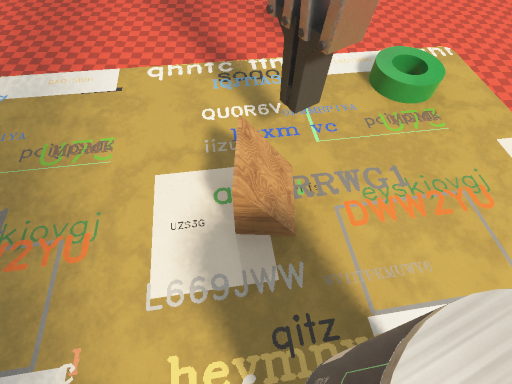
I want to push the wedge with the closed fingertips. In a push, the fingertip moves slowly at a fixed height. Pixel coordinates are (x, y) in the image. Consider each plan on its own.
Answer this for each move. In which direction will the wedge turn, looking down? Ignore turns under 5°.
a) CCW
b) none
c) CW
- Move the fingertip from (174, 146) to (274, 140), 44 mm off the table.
c
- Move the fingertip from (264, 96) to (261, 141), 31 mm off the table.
b
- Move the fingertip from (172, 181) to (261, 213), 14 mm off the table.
a
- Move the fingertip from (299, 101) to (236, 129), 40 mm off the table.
a
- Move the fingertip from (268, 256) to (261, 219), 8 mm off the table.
b
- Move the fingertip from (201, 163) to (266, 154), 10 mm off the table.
c
